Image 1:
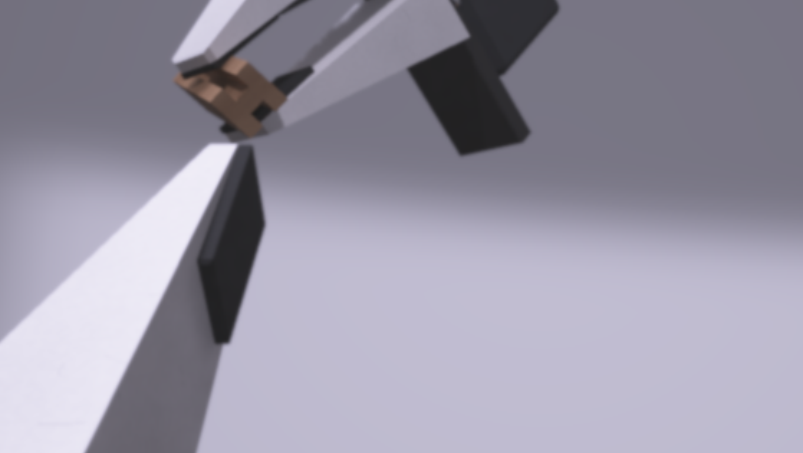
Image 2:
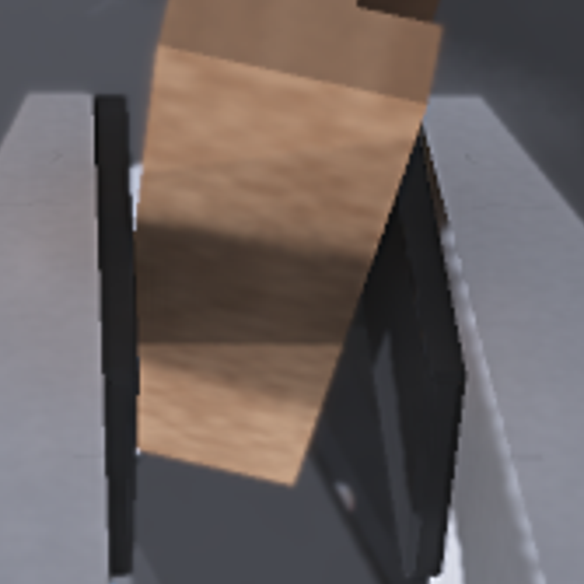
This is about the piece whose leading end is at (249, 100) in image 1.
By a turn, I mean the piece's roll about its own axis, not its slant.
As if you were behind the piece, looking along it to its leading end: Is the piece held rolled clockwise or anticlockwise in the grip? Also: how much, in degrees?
Clockwise, 13.1°
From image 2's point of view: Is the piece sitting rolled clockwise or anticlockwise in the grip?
Clockwise
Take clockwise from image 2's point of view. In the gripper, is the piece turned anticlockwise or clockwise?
Clockwise
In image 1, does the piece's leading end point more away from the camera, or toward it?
Toward
